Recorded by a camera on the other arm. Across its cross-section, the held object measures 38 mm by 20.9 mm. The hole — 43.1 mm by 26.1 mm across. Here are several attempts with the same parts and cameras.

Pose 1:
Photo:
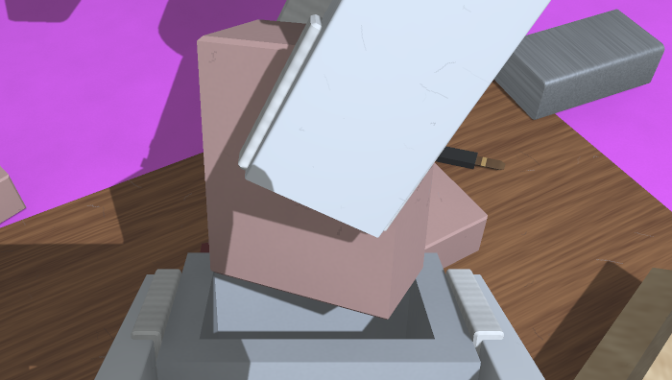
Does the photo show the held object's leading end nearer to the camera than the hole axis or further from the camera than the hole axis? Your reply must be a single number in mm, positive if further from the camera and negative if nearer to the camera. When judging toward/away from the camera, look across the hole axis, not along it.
+5
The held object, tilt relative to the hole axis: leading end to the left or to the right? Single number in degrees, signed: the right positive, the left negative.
-0.2
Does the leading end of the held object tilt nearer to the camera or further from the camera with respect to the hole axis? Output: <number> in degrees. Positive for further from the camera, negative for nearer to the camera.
-0.3
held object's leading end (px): (317, 272)
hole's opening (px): (315, 300)
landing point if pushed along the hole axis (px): (316, 287)
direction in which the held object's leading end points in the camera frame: [0.00, 0.89, 0.45]

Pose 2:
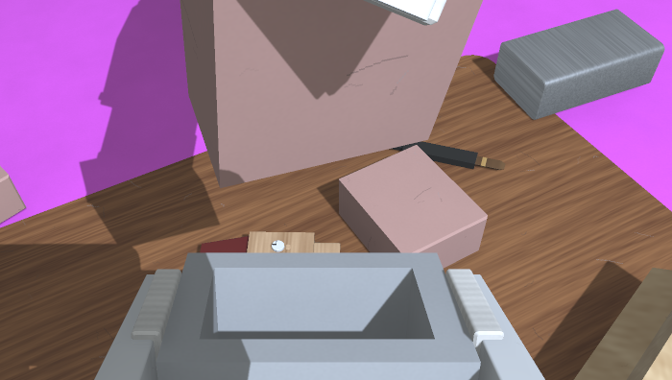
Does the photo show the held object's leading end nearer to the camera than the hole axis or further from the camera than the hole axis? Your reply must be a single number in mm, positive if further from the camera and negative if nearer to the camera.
+2
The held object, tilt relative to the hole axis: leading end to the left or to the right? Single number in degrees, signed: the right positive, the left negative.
-5.1
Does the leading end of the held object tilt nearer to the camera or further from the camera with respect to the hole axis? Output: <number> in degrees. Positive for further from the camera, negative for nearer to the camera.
+32.2
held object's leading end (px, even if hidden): (307, 120)
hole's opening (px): (315, 300)
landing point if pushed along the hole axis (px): (305, 293)
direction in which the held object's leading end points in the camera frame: [-0.07, 0.51, 0.86]

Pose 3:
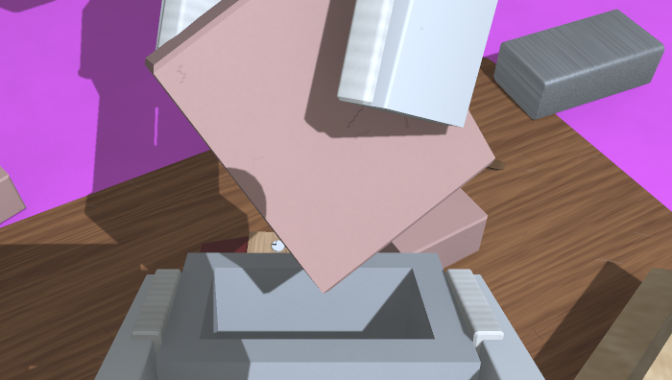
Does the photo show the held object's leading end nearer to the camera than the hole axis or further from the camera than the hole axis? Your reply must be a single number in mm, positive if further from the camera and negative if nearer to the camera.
+1
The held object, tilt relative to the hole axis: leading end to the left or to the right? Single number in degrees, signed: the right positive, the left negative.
+33.3
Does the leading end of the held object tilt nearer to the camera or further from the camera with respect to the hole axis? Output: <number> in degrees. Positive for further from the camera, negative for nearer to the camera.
+5.1
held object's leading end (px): (387, 212)
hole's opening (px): (315, 300)
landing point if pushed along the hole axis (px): (381, 300)
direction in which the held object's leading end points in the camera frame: [0.55, 0.73, 0.39]

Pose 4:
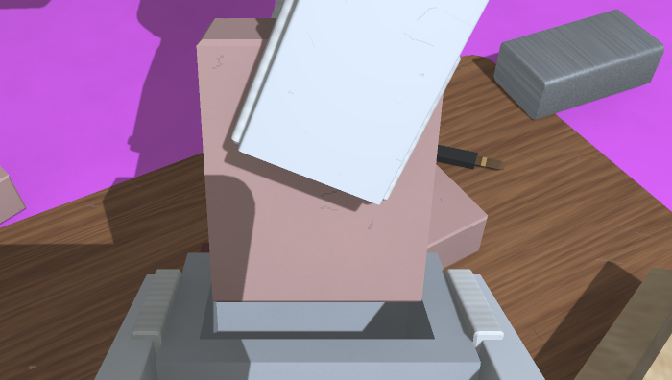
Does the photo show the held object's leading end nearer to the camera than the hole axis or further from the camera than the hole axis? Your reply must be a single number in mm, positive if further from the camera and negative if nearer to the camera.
0
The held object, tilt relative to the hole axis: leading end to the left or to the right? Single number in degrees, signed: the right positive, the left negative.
0.0
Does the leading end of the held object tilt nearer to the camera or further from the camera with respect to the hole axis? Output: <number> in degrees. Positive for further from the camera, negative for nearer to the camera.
0.0
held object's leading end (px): (315, 275)
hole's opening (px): (315, 300)
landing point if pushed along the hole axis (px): (315, 300)
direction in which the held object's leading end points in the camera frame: [0.00, 0.89, 0.45]

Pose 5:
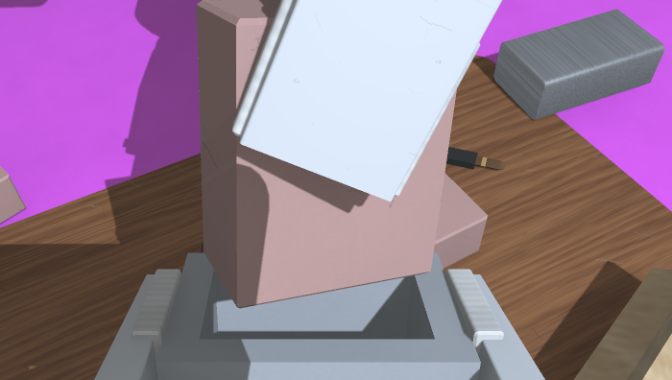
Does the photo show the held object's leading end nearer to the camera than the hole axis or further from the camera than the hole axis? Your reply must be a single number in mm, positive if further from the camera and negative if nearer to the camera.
-2
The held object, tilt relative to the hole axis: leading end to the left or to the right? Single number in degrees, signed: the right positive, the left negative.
-1.9
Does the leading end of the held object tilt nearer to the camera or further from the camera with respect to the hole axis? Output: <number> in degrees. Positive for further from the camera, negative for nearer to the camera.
-0.9
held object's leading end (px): (315, 265)
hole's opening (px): (315, 300)
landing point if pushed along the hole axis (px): (314, 306)
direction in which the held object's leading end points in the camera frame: [-0.03, 0.90, 0.44]

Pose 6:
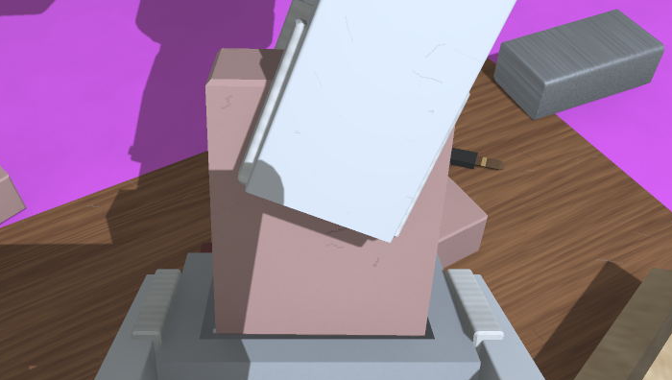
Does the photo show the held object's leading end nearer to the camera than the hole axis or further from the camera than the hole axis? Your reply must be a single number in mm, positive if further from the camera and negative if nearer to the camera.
-3
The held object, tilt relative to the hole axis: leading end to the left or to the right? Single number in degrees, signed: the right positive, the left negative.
-1.3
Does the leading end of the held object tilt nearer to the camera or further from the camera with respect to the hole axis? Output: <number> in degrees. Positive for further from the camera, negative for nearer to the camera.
+1.6
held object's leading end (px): (317, 304)
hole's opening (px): (315, 300)
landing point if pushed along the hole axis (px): (317, 308)
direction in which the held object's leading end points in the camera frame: [-0.02, 0.88, 0.48]

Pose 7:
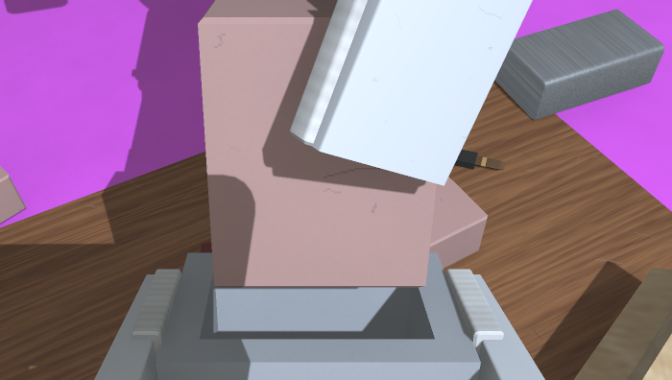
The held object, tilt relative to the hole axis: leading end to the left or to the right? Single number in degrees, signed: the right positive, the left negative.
0.0
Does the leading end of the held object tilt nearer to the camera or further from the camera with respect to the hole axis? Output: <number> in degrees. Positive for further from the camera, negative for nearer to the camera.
+0.1
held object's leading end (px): (317, 260)
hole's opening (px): (315, 300)
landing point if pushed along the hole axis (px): (317, 300)
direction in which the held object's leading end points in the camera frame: [0.00, 0.89, 0.45]

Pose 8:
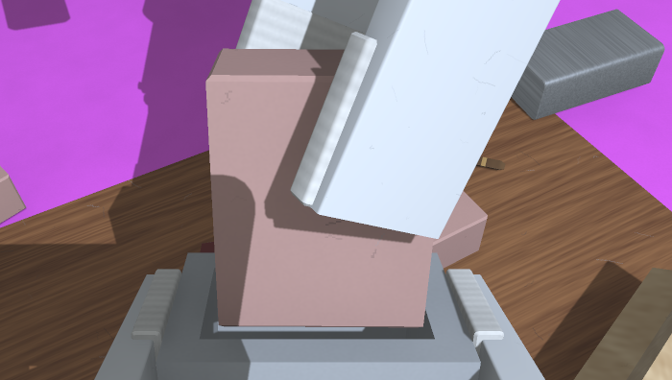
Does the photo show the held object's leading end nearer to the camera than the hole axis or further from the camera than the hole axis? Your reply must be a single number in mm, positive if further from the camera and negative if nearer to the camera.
0
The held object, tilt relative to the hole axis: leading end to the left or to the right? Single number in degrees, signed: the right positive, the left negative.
-0.4
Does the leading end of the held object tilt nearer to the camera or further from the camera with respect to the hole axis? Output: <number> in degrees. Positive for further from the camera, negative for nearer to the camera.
+0.1
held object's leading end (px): (318, 298)
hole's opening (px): (315, 300)
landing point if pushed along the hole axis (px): (318, 300)
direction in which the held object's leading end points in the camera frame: [-0.01, 0.89, 0.45]
